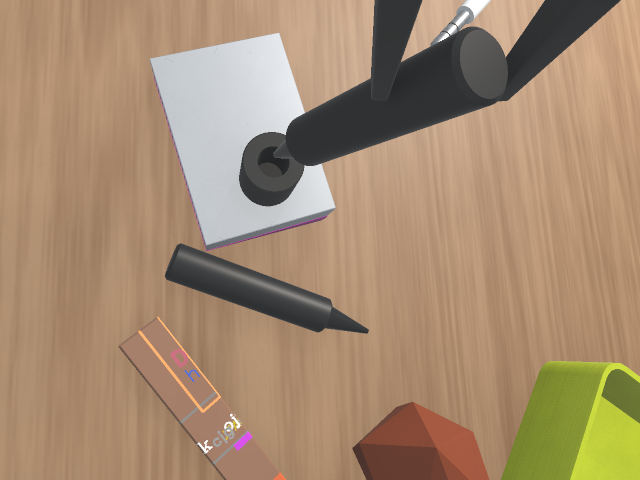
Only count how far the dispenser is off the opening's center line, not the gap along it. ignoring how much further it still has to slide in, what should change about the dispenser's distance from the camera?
make it farther

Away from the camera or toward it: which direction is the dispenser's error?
Toward the camera.

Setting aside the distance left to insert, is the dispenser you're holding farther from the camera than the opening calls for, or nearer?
Nearer

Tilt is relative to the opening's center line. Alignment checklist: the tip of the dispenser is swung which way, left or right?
left

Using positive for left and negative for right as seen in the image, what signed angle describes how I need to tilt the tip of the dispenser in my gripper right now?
-20°
